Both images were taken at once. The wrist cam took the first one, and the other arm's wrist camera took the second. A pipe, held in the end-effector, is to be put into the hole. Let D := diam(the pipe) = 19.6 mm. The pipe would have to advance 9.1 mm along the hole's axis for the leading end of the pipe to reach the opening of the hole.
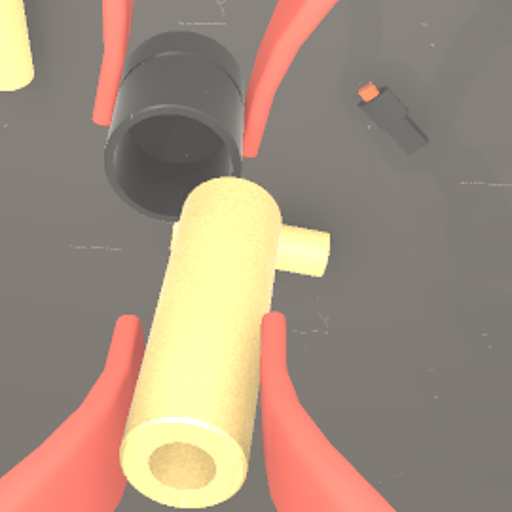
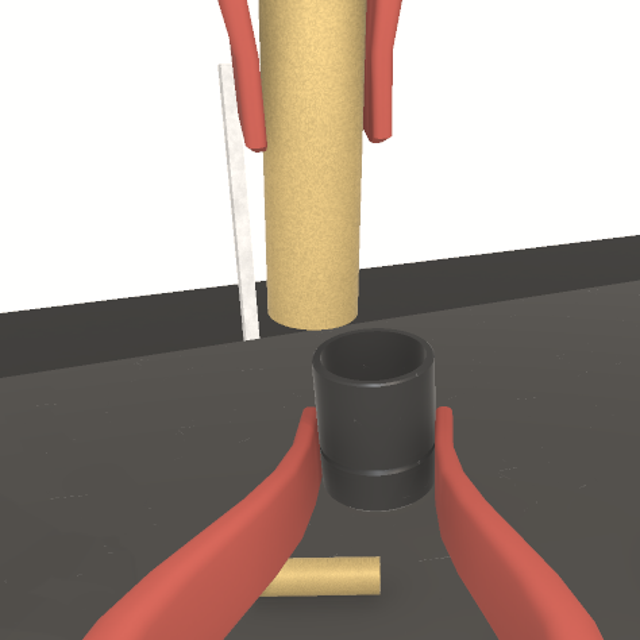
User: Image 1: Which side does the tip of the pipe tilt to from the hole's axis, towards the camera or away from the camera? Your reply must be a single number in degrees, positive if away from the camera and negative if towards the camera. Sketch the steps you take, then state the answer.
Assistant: If it were straight, the pipe would be seen about 34° from end-on
It's seen about 35° from end-on
Its tail end leans 35 - 34 = 1° away from the camera, so its tip points towards the camera
=> -1
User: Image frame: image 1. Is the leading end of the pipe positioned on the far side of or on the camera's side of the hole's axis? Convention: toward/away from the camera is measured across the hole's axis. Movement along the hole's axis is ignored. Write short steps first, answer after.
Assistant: Image 1: tip at (231, 219), hole at (172, 166)
Image 2: tip at (313, 310), hole at (373, 354)
Let g be the gap along the axis, d the offset away from image 1's camera, and s the offset to the right in image 1
s ≈ 12.5 mm
In image 1 it looks 8.6 mm out along the axis: 0.52 g + 0.85 d - 0.04 s = 8.6
In image 2 it looks 10.2 mm out along the axis: 0.88 g + 0.47 d - 0.02 s = 10.2
Solving: g = 9.1 mm, d = 5.1 mm
=> far side
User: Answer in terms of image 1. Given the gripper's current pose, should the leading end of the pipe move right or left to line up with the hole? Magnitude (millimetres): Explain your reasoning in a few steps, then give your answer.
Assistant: Tip at (231, 219), hole at (172, 166)
Gap along the axis ≈ 9.1 mm
Pushed straight in, it lands at (233, 194)
Its miss has a component of 62.6 px right
Scale that way ≈ 5.0 px/mm
Offset = 62.6 / 5.0 = 12.5 mm
=> left, 12.5 mm
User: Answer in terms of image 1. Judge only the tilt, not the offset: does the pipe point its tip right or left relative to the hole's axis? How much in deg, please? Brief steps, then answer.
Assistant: Tip at (231, 219)
50 mm back along its center line: (197, 391)
If it were straight, that would be at (222, 391)
The difference has a component of 25.3 px left
At about 6.16 px/mm, that's 25.3 / 6.16 = 4.1 mm
Its tail end leans asin(4.1 / 50) = 5° that way, so its tip points right
=> right, 5°
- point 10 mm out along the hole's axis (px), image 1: (169, 194)
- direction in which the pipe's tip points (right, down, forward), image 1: [0.08, -0.61, 0.79]
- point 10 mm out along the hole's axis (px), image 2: (371, 313)
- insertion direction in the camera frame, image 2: [0.01, 0.85, 0.52]
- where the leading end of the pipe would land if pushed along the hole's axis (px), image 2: (316, 347)
